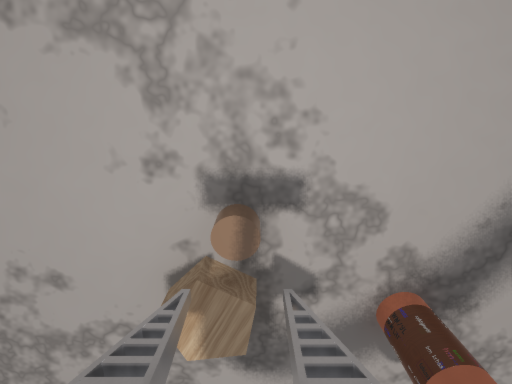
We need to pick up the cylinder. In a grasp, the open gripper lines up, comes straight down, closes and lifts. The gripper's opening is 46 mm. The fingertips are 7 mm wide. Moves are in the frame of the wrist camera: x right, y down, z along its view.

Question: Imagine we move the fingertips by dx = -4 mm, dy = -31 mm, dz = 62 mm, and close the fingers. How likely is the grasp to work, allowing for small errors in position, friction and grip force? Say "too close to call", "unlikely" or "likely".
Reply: likely

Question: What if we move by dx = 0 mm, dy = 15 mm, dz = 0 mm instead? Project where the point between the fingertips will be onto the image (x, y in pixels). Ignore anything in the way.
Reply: (237, 324)

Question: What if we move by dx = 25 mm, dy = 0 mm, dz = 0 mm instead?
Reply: (287, 294)

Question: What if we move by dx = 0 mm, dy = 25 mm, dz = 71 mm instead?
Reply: (243, 290)

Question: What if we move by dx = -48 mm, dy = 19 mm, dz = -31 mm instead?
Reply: (103, 379)
